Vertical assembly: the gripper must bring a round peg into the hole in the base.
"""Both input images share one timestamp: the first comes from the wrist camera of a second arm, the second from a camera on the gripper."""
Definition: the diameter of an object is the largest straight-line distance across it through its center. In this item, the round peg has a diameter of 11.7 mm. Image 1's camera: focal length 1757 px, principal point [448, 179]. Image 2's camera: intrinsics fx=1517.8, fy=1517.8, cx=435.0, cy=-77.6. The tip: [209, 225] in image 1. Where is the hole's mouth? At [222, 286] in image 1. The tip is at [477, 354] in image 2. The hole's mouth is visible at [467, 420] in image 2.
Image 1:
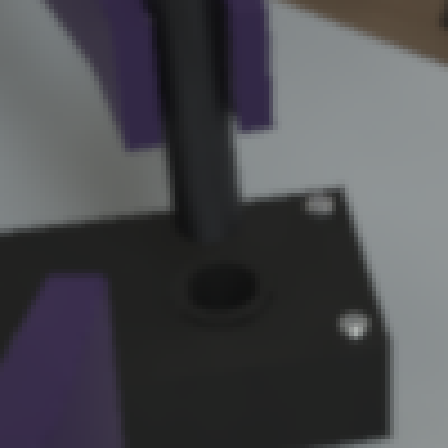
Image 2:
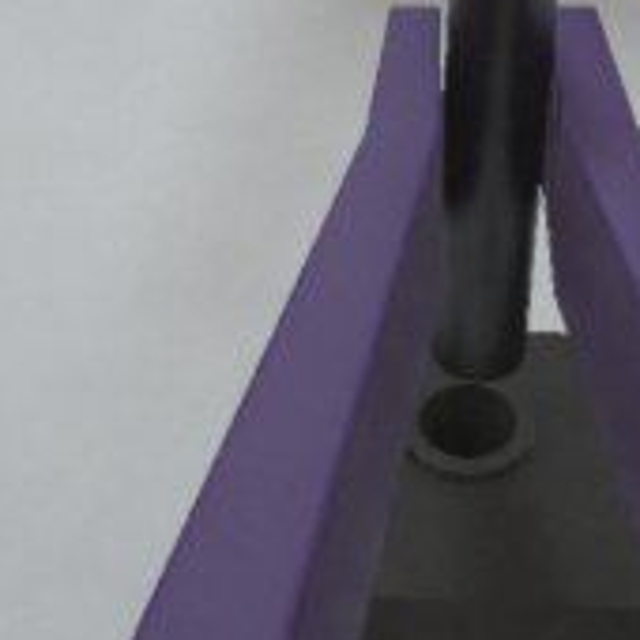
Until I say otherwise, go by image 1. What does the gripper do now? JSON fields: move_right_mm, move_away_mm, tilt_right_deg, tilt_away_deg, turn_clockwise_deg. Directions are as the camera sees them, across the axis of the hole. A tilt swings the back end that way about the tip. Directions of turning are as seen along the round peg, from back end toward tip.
{"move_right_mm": 1.2, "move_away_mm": -1.3, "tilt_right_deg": 2, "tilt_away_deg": 0, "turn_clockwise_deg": 0}
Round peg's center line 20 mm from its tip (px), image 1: [197, 129]
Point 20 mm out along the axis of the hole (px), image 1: [215, 195]
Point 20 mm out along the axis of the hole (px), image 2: [469, 299]
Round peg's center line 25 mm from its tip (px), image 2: [489, 192]
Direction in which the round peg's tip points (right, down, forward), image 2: [-0.04, 0.88, 0.48]
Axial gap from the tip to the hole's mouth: 12.6 mm
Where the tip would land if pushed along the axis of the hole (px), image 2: [476, 429]
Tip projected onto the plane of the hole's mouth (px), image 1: [214, 282]
